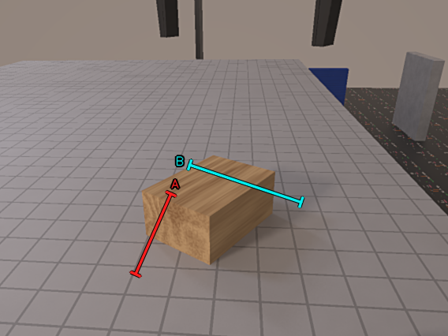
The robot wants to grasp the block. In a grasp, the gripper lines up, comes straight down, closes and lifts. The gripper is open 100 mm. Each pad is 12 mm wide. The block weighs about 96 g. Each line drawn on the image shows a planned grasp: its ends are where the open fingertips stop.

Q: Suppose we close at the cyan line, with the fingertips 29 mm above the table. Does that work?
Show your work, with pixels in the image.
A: Open fingertips: (189, 164) and (301, 202)
Way in: clear.
The fingers overlap it by 6 mm from their tips.
Width at the pads: 56 mm
Once gripped, the pads press on it head-on.
Weight: about 96 g
Center of mass: (211, 202), 22 mm horizontally from the middle of where it's gripped
The pads can hold that.
Answer: Yes.
